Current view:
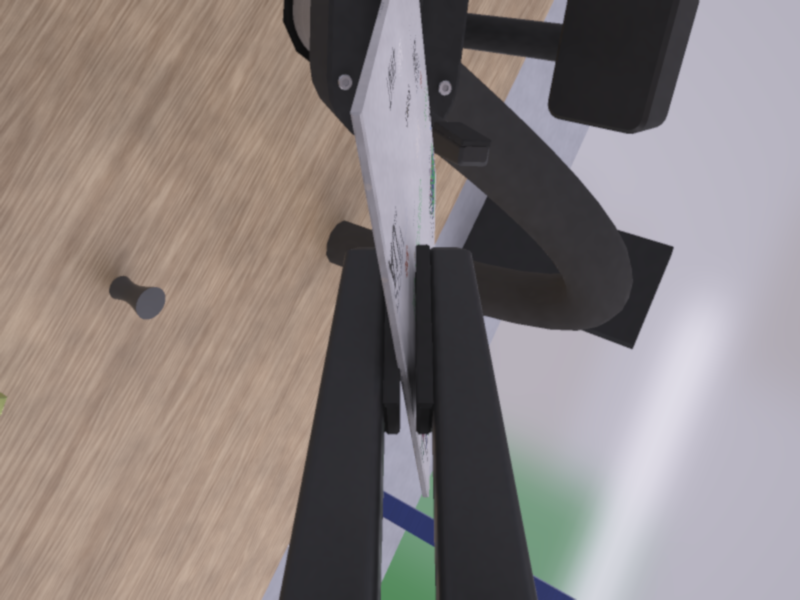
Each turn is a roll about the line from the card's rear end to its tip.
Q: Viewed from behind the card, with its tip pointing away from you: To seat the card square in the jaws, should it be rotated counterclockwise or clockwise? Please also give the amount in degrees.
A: 6.6 degrees clockwise

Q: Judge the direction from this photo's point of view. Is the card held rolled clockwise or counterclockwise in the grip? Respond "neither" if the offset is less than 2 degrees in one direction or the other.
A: Counterclockwise

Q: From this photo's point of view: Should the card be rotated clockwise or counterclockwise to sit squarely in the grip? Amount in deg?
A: 6.6 degrees clockwise

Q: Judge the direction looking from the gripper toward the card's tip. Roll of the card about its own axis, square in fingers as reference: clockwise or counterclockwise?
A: Counterclockwise
